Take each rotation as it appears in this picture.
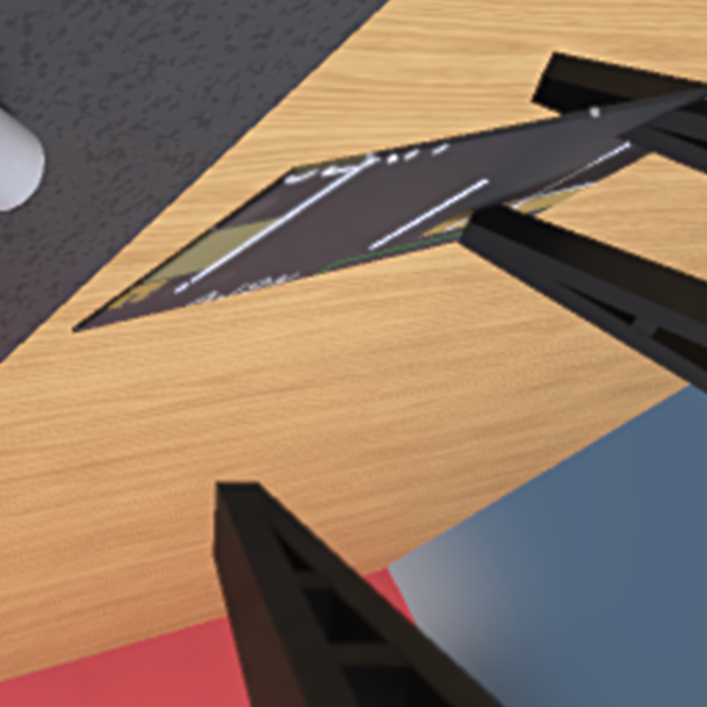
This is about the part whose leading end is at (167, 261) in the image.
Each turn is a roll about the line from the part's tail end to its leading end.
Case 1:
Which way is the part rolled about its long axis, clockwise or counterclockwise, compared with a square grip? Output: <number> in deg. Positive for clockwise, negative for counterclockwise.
30

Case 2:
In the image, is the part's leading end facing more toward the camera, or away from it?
toward
